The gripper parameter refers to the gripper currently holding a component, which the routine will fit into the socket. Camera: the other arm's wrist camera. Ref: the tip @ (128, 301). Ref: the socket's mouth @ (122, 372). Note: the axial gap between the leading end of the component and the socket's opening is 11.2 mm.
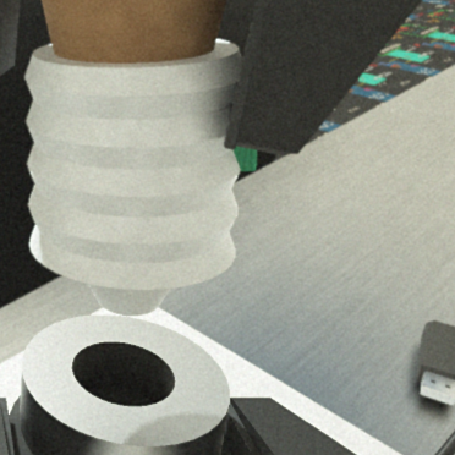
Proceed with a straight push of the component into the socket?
No. Tilt the component's rear end 4.5° right and 3.5° closer to the camera, pivoting on its tip. Shift the component 2 mm farther from the camera. Then slide it straight in.
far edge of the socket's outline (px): (125, 342)
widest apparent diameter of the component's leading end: 61 px
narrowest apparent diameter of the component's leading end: 28 px
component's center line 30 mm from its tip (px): (131, 32)
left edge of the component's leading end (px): (98, 298)
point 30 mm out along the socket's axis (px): (147, 137)
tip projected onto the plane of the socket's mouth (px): (119, 382)
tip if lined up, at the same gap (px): (131, 291)
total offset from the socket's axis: 2 mm
